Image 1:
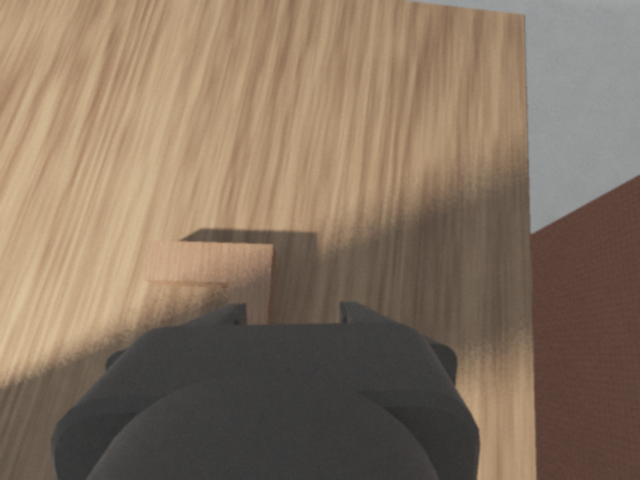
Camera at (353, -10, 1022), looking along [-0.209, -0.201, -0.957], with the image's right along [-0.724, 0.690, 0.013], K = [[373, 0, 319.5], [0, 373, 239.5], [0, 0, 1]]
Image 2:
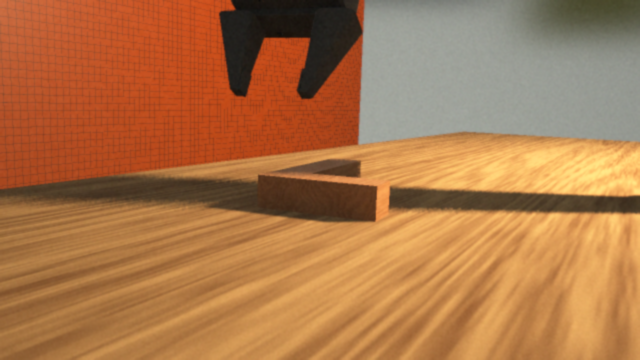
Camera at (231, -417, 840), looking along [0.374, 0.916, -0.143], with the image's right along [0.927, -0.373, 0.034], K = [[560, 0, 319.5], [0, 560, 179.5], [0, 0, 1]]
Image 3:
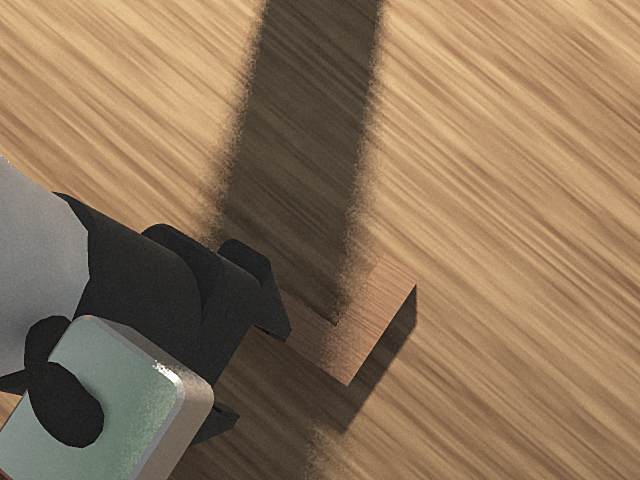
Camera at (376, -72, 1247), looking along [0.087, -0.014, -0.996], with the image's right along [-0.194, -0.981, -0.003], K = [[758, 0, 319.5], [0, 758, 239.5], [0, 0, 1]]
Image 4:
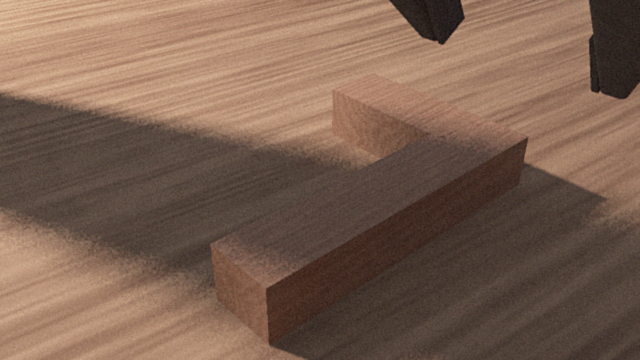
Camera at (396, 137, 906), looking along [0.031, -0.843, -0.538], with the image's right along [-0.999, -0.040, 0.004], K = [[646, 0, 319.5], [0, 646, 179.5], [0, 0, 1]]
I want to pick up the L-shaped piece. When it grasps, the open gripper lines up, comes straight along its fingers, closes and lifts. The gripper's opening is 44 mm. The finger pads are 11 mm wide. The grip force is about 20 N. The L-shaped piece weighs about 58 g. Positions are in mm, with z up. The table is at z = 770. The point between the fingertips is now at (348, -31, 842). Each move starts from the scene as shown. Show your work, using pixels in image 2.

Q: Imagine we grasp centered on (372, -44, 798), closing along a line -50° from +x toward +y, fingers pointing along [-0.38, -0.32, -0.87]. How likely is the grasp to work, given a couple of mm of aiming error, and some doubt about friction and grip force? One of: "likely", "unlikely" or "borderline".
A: Open fingertips: (280, 155) and (333, 160)
Their height above the table: 28 mm
Way in: clear.
Between the pads: nothing. They close 4 mm short of it.
Answer: unlikely

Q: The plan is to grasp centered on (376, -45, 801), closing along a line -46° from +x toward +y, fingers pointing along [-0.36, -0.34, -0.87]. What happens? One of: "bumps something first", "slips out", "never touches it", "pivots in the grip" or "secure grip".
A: Open fingertips: (285, 151) and (340, 156)
Their height above the table: 31 mm
Way in: clear.
Between the pads: nothing. They close 8 mm short of it.
Answer: never touches it
